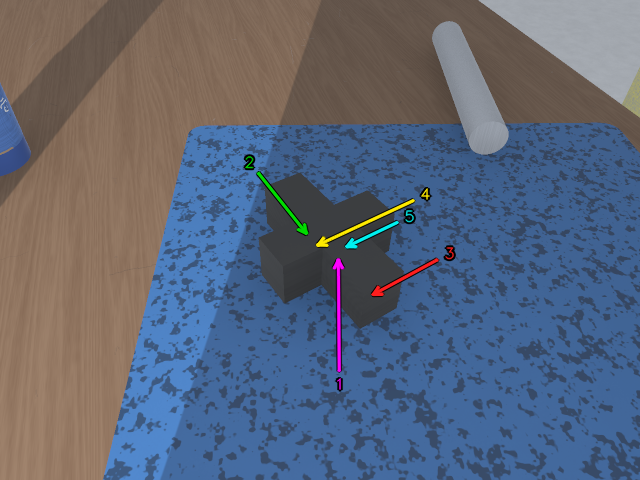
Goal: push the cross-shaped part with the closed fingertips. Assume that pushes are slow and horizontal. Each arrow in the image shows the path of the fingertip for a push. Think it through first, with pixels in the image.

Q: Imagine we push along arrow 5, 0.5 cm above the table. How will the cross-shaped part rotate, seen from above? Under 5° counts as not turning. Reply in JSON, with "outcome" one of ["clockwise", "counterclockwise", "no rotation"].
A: Center of mass: [327, 244]
Path: [397, 222] to [346, 246]
The line of the push goes through the center of mass.
That leaves almost no lever to turn it.
Answer: {"outcome": "no rotation"}
